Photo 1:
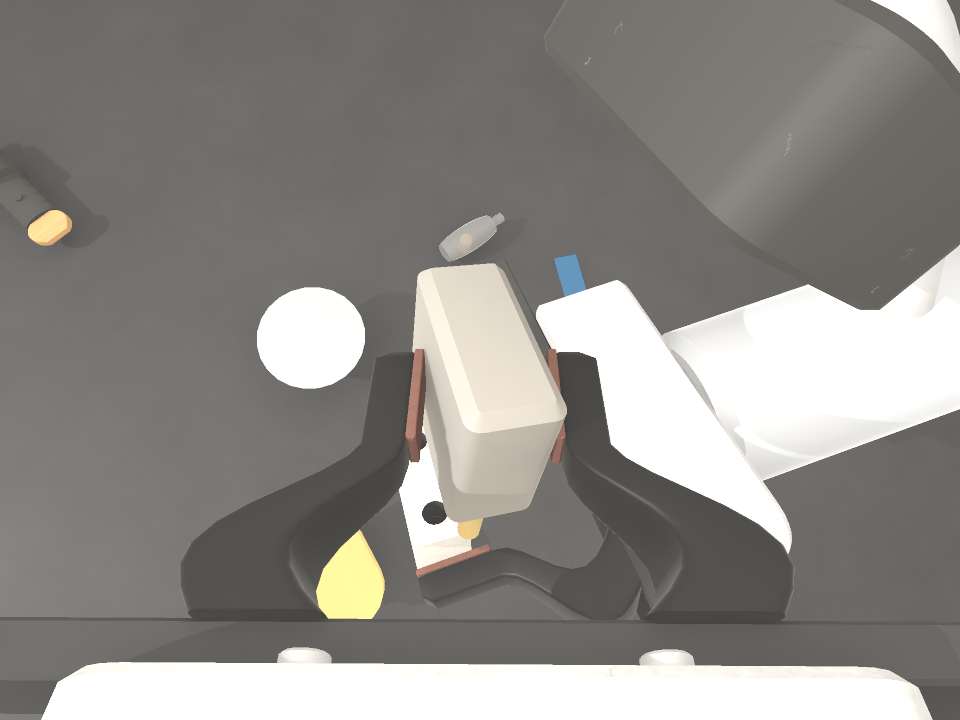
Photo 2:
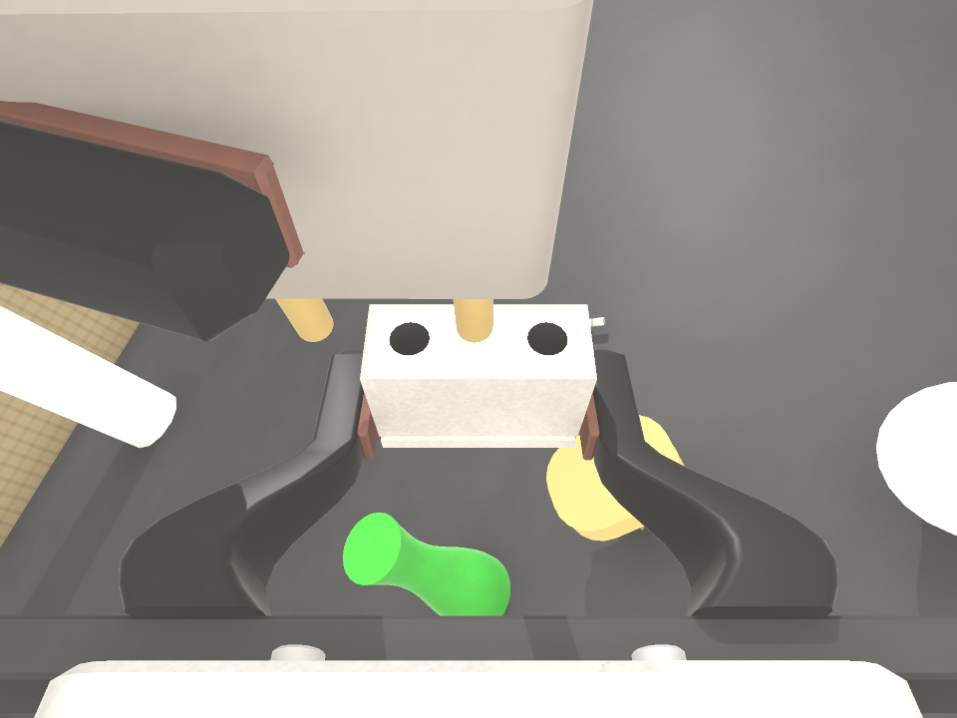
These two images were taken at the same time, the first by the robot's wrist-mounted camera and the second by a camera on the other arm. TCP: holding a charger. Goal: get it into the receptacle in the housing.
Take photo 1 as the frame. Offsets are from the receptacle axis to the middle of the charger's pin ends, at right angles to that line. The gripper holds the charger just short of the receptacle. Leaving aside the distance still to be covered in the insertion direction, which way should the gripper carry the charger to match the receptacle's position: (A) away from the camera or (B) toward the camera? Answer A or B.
A

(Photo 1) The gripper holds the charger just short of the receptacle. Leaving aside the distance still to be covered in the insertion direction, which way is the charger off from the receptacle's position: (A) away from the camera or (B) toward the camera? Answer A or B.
B

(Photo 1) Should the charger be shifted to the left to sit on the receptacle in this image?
Yes

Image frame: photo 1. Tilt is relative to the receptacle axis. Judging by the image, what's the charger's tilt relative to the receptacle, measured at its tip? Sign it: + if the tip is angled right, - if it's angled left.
-8°

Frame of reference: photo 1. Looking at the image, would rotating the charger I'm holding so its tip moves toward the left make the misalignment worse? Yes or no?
Yes

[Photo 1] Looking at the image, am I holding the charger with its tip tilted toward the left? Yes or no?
Yes

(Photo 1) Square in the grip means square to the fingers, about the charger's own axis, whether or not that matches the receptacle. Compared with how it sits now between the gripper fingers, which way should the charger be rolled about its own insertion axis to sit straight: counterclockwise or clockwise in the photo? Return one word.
clockwise

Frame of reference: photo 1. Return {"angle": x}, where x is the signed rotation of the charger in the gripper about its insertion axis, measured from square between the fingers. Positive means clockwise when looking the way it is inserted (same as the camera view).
{"angle": -16}

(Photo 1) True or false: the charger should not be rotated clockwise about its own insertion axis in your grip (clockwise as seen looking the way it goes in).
False
